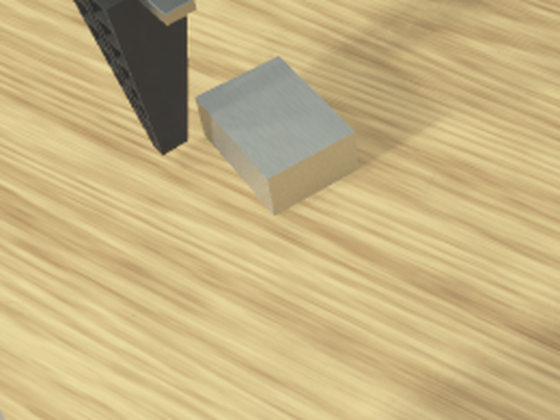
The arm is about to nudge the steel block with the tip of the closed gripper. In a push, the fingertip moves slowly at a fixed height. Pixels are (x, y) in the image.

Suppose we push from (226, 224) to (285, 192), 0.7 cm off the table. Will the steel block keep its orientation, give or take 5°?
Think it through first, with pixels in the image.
In the image, it goes mostly right.
The center of mass is at (276, 133). Projected to the push's height, it's at (278, 142).
The push's line passes below the center of mass.
Pushing right, below the center of mass, turns it counterclockwise.
Answer: No
